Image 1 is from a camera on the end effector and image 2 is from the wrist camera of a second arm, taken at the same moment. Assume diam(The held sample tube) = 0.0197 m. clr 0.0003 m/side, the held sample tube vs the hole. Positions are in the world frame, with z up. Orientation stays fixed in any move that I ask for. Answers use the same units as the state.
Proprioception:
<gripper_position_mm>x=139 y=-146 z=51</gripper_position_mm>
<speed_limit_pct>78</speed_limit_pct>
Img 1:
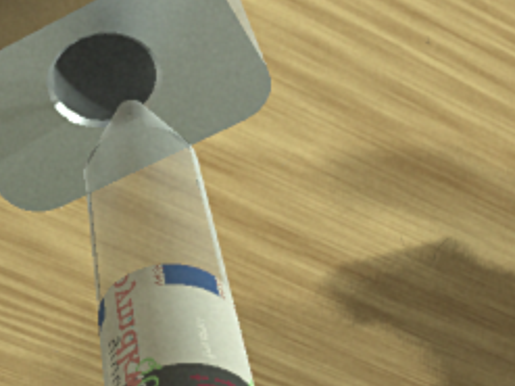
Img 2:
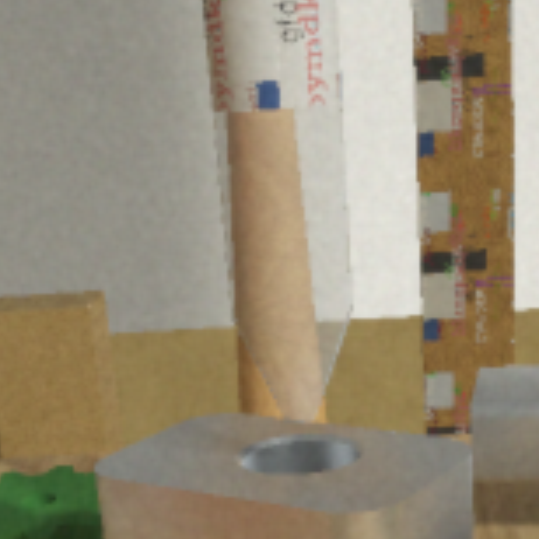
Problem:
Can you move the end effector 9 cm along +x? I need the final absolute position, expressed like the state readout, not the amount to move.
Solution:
x=229 y=-146 z=51
